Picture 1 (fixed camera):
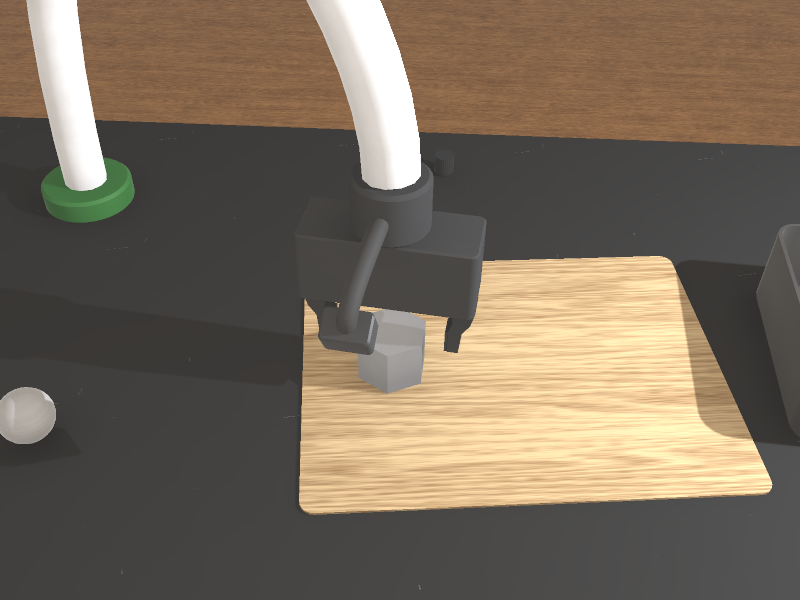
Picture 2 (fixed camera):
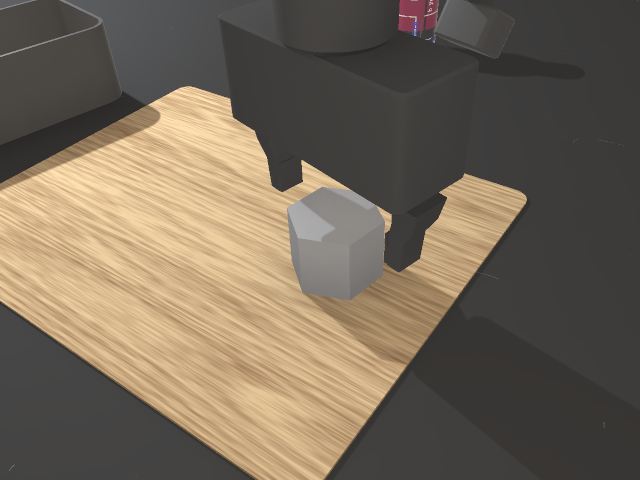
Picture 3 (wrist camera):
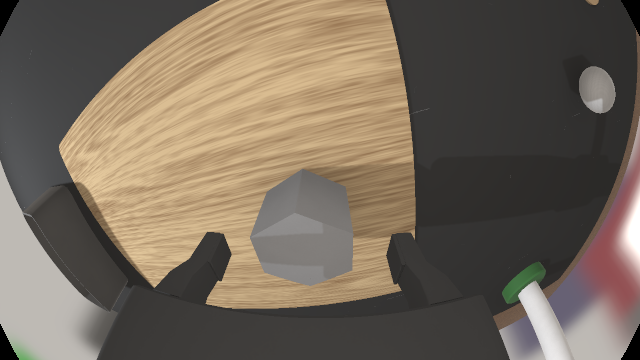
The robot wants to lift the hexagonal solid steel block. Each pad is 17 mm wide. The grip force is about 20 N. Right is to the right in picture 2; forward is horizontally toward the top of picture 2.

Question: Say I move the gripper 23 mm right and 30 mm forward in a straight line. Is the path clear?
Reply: Yes
